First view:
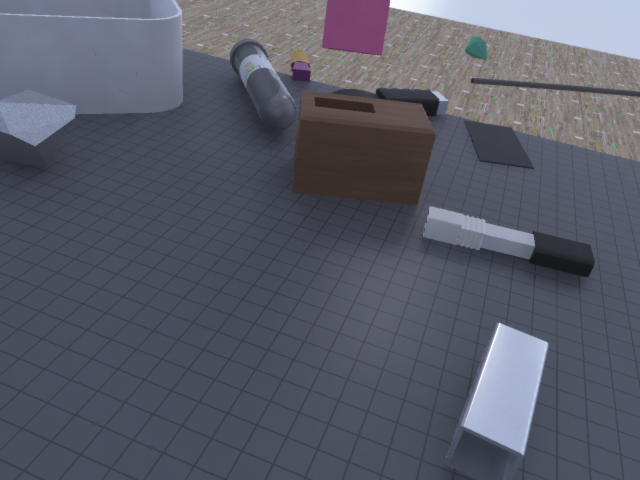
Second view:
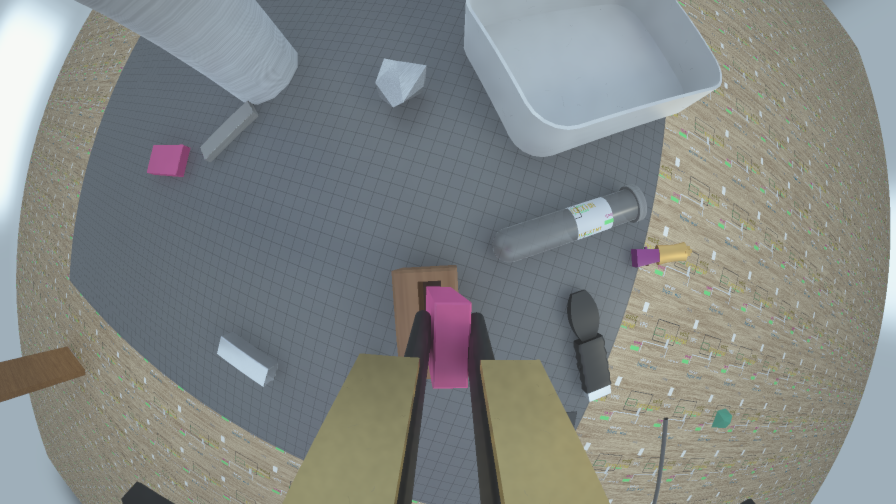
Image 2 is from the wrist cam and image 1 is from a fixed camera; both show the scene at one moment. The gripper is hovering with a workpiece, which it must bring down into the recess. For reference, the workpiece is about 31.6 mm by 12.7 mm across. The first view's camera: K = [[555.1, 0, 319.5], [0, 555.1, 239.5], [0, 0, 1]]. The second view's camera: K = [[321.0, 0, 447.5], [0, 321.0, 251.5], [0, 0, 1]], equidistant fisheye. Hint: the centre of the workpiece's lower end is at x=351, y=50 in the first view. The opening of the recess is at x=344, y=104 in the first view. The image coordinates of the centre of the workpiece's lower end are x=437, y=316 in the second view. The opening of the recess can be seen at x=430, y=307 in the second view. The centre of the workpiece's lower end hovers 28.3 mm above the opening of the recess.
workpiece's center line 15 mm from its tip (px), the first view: x=355, y=20
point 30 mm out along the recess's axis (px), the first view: x=353, y=50
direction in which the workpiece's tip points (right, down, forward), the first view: [-0.12, 0.89, 0.45]
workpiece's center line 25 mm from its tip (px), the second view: x=442, y=326
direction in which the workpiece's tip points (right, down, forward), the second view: [-0.11, 0.02, 0.99]
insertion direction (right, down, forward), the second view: [0.02, 0.00, 1.00]
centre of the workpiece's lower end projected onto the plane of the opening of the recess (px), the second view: x=439, y=307
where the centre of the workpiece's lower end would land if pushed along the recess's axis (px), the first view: x=343, y=101
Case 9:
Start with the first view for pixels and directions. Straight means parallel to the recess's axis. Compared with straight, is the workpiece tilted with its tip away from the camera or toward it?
It's tilted with its tip toward the camera.
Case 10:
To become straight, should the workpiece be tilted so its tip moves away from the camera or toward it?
It should be tilted so its tip moves away from the camera.
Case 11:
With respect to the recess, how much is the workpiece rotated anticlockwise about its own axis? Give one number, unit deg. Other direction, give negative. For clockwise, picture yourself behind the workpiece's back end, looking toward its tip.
-5
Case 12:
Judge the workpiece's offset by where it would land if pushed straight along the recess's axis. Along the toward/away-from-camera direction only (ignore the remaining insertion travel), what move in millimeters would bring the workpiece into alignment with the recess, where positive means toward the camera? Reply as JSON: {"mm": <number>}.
{"mm": 5.7}
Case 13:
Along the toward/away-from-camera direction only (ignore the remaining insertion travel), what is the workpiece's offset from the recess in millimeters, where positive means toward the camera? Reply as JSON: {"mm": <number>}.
{"mm": -5.7}
